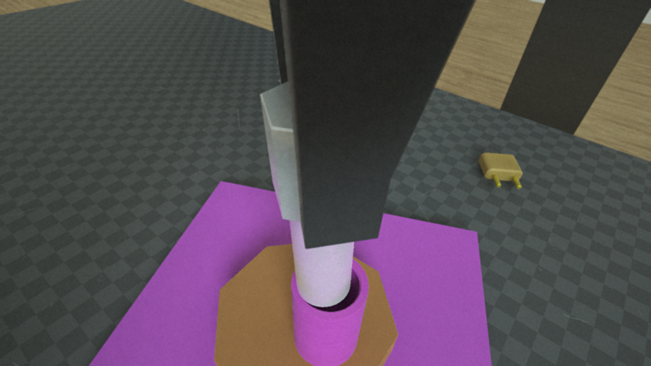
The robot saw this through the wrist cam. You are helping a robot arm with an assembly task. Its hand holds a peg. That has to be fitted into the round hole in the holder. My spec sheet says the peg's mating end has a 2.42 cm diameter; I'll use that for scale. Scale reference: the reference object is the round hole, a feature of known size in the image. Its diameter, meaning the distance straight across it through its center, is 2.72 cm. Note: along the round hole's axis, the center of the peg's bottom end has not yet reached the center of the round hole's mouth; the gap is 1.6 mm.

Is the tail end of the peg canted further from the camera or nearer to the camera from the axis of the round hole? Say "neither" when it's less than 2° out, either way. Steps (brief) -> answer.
If it were straight, the peg would be seen about 32° from end-on
It's seen about 31° from end-on
Its tail end leans 32 - 31 = 1° nearer to the camera, so its lower end points further from the camera
Final answer: neither
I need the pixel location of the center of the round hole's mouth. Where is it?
[330, 282]
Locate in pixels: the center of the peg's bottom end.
[323, 281]
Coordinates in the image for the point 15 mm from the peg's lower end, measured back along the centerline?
[323, 262]
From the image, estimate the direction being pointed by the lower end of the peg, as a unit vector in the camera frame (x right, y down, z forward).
[0.00, 0.73, 0.68]
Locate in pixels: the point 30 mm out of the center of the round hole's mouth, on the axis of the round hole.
[333, 240]
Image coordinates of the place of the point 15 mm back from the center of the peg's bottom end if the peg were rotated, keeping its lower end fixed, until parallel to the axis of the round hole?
[324, 261]
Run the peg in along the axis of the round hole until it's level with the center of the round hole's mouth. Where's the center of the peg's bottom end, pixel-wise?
[323, 283]
